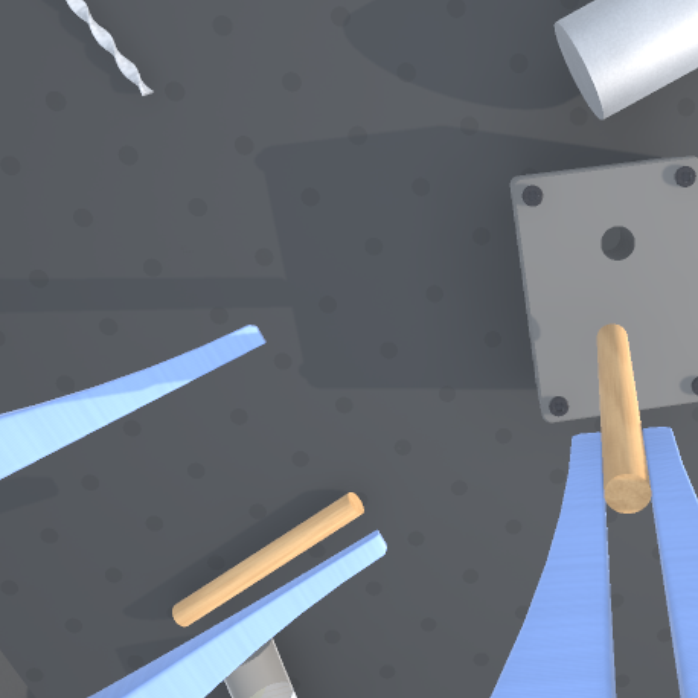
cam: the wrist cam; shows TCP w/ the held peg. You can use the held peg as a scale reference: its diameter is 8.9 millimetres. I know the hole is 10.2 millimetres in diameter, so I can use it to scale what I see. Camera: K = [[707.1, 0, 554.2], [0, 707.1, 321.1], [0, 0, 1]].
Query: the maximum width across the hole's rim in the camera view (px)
35 px
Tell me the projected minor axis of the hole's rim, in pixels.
34 px
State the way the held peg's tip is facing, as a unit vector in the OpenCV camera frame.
[0.04, -0.36, 0.93]
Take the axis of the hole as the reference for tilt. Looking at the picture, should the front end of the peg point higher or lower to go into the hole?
lower
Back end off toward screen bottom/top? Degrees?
Toward screen bottom, 9°
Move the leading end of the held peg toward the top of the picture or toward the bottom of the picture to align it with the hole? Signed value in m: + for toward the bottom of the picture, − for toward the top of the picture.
-0.026
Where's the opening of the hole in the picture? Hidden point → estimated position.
x=617, y=243
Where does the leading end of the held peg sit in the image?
x=612, y=338
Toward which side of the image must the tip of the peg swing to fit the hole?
Left
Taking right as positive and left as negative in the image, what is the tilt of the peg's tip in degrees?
7°
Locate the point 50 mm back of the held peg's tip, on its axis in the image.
x=620, y=425
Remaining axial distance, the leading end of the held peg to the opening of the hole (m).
Unclear from nearly end-on: roughly 0.005 to 0.027 m. A look from the side would settle it.
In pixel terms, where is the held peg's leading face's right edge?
x=627, y=338
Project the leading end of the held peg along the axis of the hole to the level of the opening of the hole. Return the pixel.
x=606, y=330
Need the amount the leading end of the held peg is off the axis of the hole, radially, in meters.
0.026 m
